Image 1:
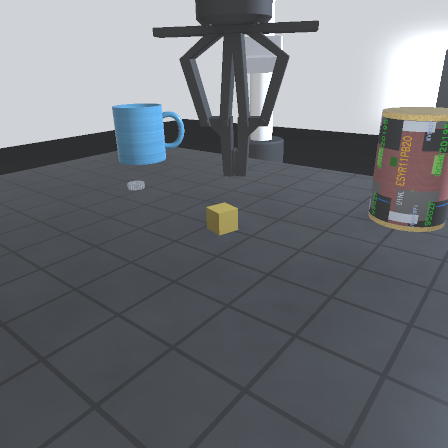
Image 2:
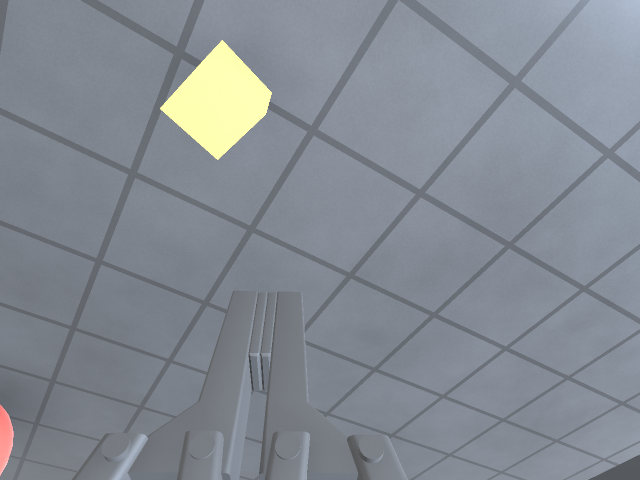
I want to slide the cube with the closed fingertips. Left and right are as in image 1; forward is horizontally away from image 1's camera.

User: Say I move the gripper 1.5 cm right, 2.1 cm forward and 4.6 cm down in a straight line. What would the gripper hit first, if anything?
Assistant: Nothing
